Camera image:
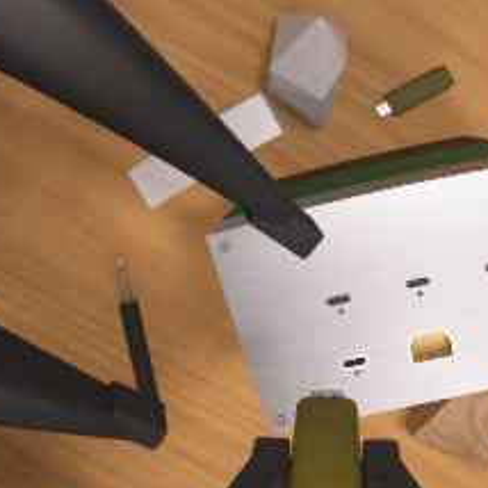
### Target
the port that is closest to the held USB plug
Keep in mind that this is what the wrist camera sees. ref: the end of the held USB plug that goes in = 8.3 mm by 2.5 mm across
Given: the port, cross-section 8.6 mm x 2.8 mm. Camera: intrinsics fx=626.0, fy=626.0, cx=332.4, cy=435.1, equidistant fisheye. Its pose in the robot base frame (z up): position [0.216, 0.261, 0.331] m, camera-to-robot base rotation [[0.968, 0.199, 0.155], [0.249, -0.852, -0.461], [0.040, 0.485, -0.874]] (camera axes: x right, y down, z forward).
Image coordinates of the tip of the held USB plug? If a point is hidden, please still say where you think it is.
(327, 393)

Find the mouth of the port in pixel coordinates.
(338, 300)

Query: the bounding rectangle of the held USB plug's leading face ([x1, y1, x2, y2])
[310, 388, 343, 398]

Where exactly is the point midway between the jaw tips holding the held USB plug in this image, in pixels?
(325, 463)

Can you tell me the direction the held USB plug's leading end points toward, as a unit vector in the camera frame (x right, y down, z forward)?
[0.00, -0.53, 0.85]

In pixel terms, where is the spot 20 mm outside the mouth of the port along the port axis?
(337, 318)

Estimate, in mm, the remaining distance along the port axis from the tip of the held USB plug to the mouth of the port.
Can't tell exactly at this size: roughly 59 to 82 mm. A closer look would help.

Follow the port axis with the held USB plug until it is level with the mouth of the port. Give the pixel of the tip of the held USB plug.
(335, 301)

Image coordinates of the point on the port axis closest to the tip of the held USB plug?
(332, 391)

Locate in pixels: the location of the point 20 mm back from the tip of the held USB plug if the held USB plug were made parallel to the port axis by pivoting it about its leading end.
(323, 433)

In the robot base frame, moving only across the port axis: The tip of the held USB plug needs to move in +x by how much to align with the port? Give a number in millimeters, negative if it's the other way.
1.0

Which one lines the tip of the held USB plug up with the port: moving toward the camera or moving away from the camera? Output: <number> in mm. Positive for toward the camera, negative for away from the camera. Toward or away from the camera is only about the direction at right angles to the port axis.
0.7

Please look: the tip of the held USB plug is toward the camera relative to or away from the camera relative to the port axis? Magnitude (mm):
0.7 mm away

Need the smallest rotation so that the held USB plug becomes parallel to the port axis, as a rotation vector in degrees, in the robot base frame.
[-1, -2, 0]
